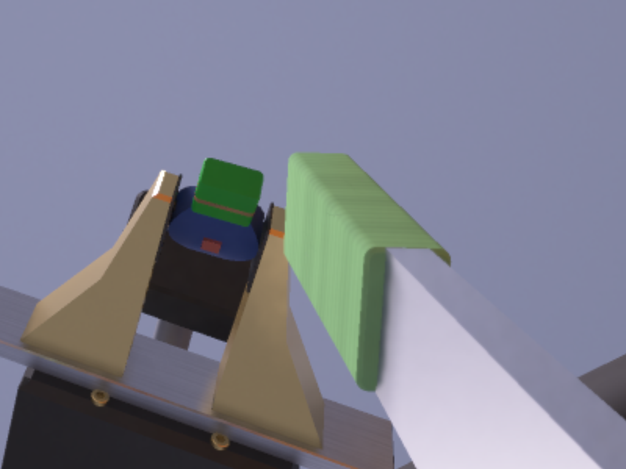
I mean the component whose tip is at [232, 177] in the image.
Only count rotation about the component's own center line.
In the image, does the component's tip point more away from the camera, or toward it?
toward
